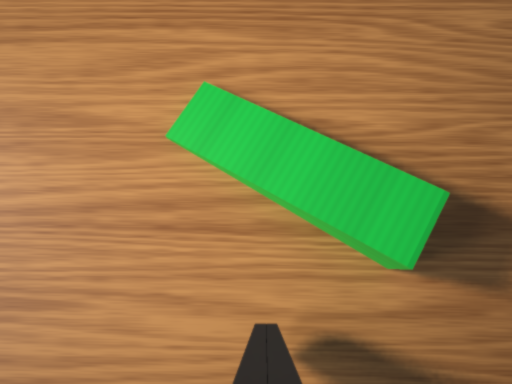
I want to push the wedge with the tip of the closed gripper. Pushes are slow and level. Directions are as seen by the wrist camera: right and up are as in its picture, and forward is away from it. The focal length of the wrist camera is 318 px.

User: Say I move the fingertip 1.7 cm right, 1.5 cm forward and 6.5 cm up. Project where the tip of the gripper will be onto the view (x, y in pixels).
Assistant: [305, 159]

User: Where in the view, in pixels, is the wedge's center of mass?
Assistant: [321, 181]

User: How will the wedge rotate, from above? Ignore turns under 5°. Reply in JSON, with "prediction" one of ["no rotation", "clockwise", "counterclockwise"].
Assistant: {"prediction": "clockwise"}
